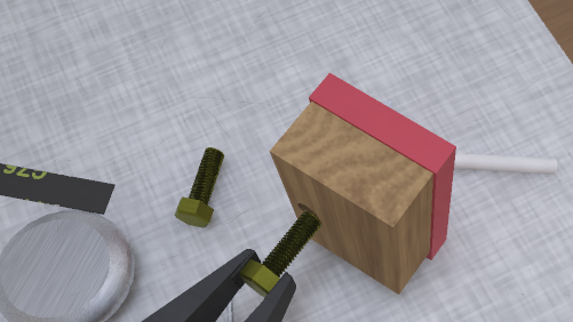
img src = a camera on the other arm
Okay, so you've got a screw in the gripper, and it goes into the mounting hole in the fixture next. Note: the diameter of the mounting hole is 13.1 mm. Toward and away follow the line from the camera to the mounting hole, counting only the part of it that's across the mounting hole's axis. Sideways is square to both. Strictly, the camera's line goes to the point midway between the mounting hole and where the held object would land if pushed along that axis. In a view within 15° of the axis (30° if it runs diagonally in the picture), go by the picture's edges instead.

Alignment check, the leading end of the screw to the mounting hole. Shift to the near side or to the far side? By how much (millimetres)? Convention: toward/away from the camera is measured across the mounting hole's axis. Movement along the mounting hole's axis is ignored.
Far side, 2.0 mm

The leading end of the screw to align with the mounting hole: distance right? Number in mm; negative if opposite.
-3.9

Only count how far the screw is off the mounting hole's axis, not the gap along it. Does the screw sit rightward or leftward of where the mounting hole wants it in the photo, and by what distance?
Rightward, 3.9 mm
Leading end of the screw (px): (313, 218)
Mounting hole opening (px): (308, 211)
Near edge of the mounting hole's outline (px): (310, 209)
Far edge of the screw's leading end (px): (311, 220)
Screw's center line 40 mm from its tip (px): (264, 278)
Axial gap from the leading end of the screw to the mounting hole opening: 1.6 mm
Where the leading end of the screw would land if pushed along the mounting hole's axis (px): (315, 215)
